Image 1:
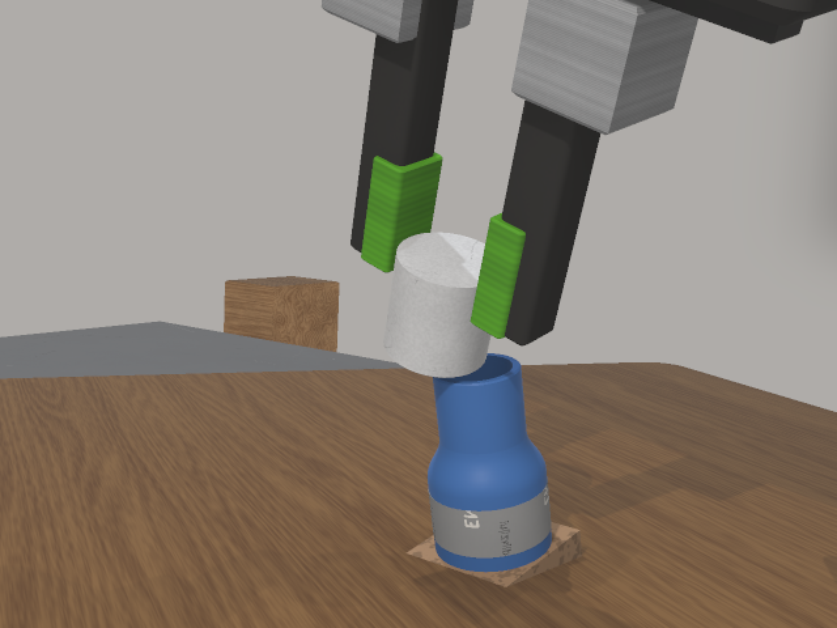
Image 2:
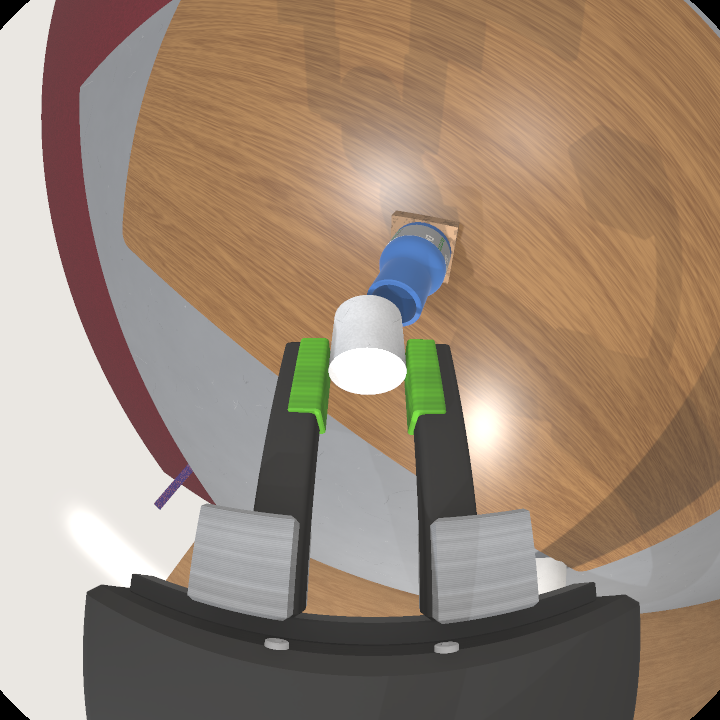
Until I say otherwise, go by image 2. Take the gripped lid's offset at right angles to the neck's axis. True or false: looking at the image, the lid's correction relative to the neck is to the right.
True
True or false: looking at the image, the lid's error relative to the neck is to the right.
False
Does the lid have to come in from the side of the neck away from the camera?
Yes
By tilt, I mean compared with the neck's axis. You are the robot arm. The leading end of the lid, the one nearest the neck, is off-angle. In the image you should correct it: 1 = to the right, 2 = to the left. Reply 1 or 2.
1
